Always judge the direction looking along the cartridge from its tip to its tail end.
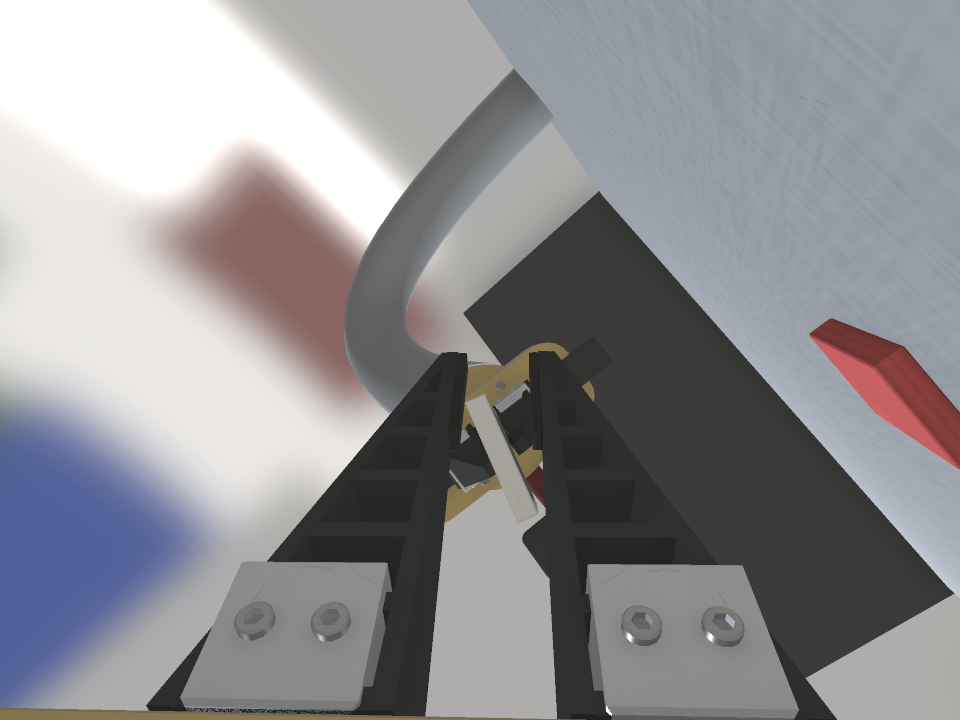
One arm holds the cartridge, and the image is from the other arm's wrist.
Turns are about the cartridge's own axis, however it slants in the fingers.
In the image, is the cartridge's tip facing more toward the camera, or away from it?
Toward
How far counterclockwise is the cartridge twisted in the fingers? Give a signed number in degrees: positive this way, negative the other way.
-13
